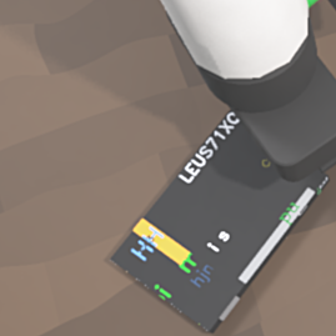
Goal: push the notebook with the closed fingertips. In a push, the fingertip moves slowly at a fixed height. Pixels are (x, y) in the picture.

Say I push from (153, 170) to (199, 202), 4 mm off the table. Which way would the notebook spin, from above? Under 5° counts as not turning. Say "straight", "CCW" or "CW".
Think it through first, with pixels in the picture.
In the picture, it goes mostly right.
The center of mass is at (222, 219).
The push's line passes through the center of mass.
Pushing right, through the center of mass, slides it with almost no turn.
Answer: straight
